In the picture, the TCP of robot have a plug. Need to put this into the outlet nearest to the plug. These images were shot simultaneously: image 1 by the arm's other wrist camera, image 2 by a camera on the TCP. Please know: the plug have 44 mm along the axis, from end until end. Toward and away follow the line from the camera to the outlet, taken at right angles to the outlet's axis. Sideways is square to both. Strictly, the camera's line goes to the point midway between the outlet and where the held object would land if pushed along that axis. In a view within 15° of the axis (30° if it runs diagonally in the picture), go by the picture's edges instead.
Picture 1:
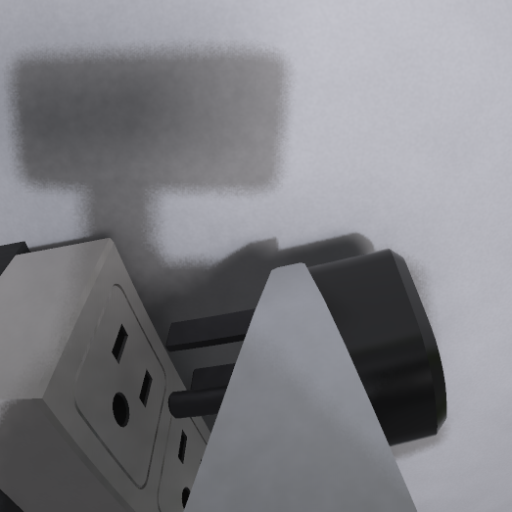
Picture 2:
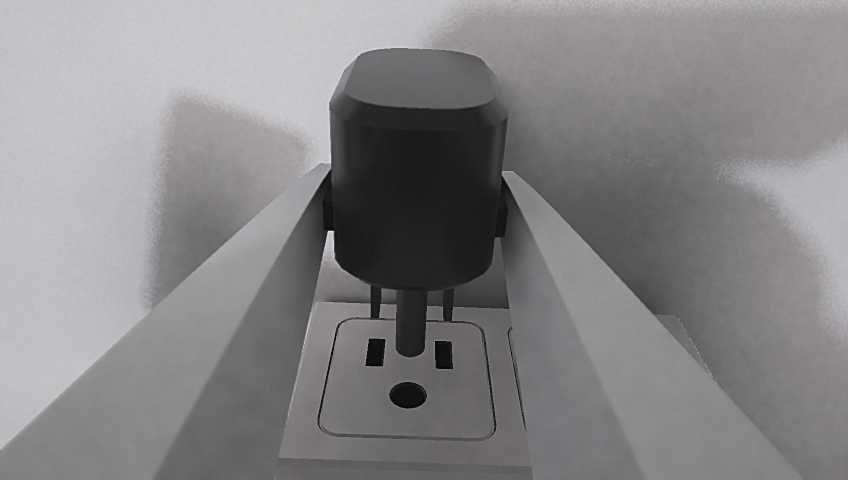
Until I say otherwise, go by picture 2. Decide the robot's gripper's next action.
It's lined up and straight, so slide it straight in.
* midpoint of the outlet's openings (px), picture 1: [127, 385]
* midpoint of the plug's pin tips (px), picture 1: [177, 381]
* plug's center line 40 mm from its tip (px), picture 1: [402, 339]
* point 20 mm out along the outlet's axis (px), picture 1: [231, 373]
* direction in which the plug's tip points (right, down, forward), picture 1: [-0.97, 0.23, 0.09]
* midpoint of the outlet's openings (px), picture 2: [409, 371]
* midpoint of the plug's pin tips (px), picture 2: [410, 328]
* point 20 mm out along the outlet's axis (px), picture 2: [412, 278]
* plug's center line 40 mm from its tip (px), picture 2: [419, 99]
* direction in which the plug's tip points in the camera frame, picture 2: [-0.04, 0.87, 0.49]
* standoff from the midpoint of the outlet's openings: 9.8 mm
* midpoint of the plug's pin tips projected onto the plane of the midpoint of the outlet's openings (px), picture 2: [409, 371]
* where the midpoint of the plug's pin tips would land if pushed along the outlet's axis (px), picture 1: [127, 386]
